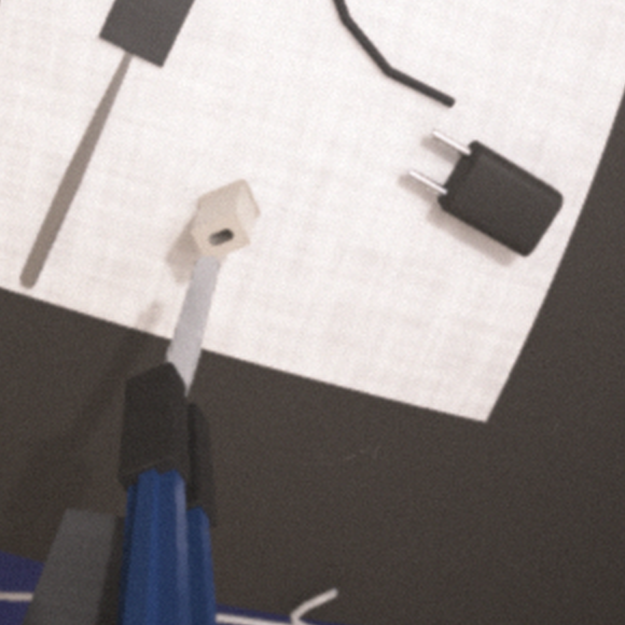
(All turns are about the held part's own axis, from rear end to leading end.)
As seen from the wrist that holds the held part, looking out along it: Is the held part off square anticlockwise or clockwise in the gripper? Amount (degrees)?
Clockwise, 27°
